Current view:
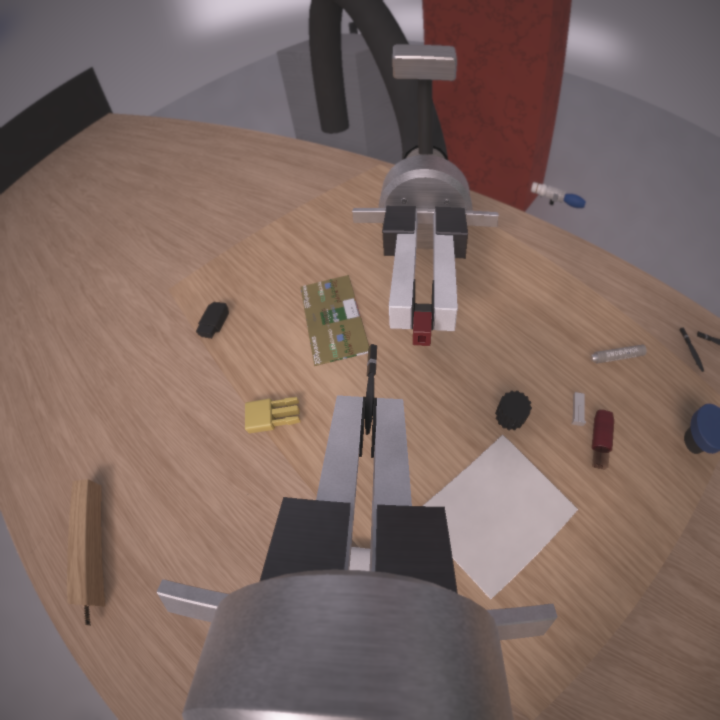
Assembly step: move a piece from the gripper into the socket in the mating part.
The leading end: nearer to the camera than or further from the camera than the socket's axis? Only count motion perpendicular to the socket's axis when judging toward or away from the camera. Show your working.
Leading end at (372, 346), socket at (421, 339)
Gap along the axis ≈ 6.6 mm
Pushed straight in, it lands at (374, 337)
Its miss has a component of 3.3 px further from the camera
Scale that way ≈ 1.19 px/mm
Offset = 3.3 / 1.19 = 2.8 mm
Answer: further
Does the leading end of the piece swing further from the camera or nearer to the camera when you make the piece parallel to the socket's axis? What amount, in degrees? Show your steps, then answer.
If it were straight, the piece would be seen about 50° from end-on
It's seen about 56° from end-on
Its back end leans 56 - 50 = 6° further from the camera, so its leading end points nearer to the camera
Answer: further, 6°
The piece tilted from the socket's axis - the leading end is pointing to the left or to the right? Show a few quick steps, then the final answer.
Leading end at (372, 346)
50 mm back along its center line: (367, 430)
If it were straight, that would be at (360, 425)
The difference has a component of 7.1 px to the right
At about 2.05 px/mm, that's 7.1 / 2.05 = 3.5 mm
Its back end leans asin(3.5 / 50) = 4° that way, so its leading end points to the left
Answer: left
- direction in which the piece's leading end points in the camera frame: [0.06, -0.85, 0.53]
